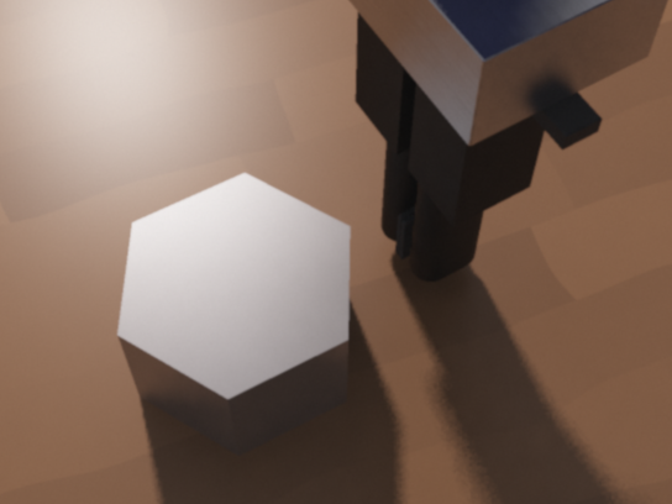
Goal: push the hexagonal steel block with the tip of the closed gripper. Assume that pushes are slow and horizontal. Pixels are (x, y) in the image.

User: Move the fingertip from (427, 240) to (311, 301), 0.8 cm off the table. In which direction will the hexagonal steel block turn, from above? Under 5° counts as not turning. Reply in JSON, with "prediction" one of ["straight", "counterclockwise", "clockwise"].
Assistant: {"prediction": "straight"}
